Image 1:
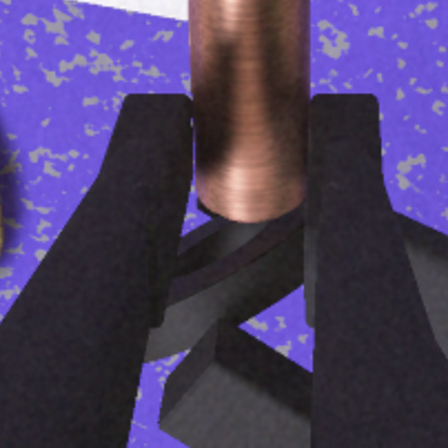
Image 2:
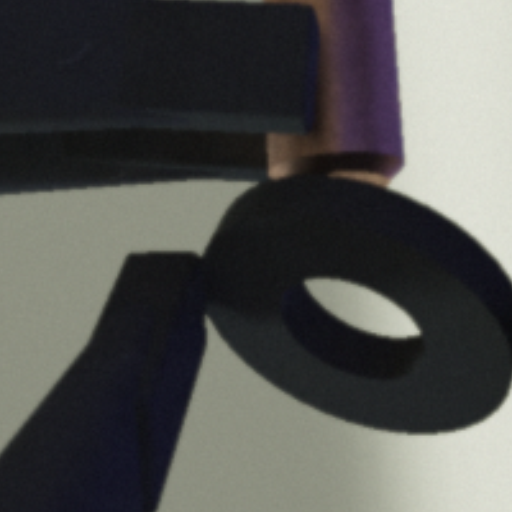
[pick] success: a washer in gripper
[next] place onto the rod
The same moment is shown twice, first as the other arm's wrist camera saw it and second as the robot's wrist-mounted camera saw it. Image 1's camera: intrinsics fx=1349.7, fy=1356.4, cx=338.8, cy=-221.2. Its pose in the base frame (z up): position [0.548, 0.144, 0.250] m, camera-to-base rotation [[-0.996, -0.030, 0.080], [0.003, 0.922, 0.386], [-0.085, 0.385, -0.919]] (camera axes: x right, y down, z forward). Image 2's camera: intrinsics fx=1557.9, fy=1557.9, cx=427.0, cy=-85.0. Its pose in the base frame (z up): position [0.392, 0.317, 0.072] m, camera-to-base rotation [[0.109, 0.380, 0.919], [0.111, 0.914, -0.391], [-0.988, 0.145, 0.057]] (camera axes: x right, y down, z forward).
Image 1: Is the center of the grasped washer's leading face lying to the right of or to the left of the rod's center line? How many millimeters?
Left, 5.6 mm

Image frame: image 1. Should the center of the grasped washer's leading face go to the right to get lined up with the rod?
Yes

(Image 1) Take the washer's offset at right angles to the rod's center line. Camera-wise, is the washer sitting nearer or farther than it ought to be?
farther

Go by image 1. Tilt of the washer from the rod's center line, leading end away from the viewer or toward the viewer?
Away

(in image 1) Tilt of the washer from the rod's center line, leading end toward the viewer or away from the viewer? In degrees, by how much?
Away, 26°

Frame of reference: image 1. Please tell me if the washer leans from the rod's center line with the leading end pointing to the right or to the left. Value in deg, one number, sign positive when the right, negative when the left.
-24

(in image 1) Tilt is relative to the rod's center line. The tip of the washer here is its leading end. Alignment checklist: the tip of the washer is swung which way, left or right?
left
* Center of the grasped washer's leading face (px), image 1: [216, 245]
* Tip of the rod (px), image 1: [253, 193]
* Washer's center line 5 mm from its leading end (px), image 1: [231, 276]
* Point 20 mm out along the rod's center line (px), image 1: [257, 306]
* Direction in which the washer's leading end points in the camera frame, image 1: [-0.45, -0.89, 0.05]
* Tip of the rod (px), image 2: [338, 185]
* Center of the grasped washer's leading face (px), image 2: [370, 287]
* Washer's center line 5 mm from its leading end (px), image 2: [356, 320]
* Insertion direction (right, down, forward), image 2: [-0.08, -0.92, 0.39]
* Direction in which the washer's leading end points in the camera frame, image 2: [0.31, -0.61, 0.73]
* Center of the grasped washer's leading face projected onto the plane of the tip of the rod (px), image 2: [364, 194]
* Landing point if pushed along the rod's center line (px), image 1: [214, 181]
